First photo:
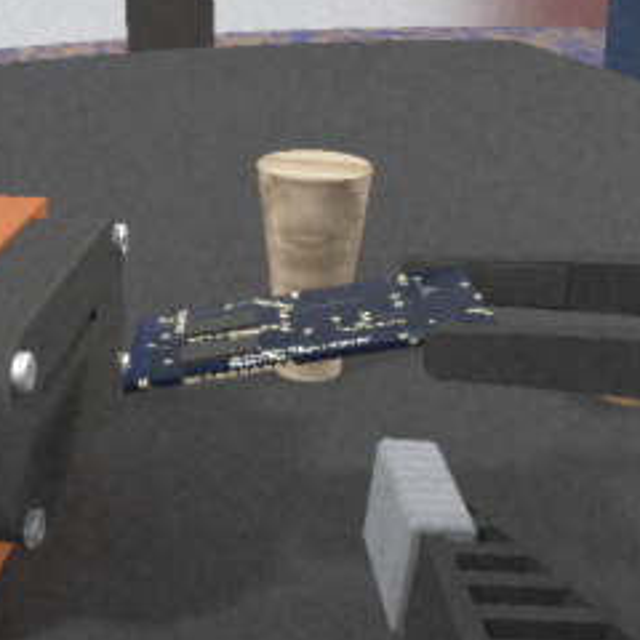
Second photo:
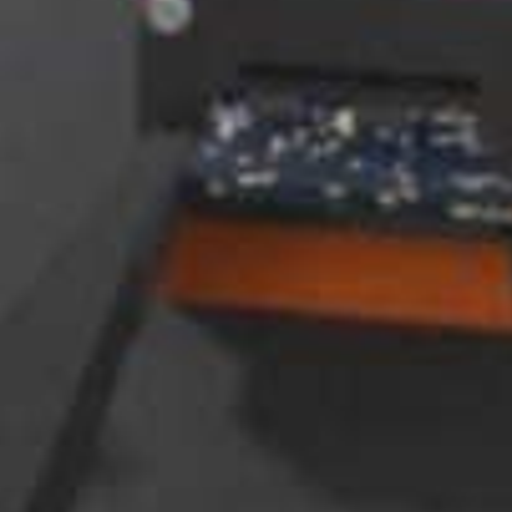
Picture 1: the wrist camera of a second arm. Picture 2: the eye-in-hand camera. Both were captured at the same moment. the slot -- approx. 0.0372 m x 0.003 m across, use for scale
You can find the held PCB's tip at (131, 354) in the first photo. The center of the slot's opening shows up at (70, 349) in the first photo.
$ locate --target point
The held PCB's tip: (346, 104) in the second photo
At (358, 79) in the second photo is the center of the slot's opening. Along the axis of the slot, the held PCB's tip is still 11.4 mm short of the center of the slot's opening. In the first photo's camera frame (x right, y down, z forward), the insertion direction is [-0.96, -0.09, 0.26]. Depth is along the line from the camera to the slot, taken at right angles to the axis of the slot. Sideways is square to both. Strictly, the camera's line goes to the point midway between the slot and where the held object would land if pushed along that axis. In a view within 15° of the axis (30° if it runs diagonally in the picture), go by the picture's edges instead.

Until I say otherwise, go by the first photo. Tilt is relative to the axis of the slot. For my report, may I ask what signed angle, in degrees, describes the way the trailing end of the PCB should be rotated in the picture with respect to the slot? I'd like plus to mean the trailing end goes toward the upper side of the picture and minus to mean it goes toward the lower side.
-13.9°
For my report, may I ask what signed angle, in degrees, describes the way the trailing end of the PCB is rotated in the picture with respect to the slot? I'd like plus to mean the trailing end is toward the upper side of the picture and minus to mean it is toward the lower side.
+13.9°
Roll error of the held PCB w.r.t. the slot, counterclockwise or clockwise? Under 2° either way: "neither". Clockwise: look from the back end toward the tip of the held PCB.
clockwise
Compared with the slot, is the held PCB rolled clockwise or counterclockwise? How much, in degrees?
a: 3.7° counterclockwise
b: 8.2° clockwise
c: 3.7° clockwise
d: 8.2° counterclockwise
c
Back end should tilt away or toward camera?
toward
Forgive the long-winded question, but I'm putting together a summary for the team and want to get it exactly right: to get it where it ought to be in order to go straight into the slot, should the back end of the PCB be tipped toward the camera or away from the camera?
Toward
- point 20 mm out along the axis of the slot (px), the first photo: (178, 357)
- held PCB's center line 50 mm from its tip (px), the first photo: (405, 308)
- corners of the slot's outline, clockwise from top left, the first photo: (95, 305), (95, 319), (41, 401), (40, 385)
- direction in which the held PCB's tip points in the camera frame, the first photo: [-0.96, 0.15, 0.22]
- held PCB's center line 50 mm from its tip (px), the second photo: (350, 172)
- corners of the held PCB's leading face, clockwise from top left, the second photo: (224, 87), (469, 111), (468, 121), (223, 98)
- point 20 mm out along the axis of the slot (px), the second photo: (337, 125)
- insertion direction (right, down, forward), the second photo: [0.13, -0.30, 0.94]
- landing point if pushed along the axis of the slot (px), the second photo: (358, 79)
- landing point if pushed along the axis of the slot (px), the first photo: (70, 349)
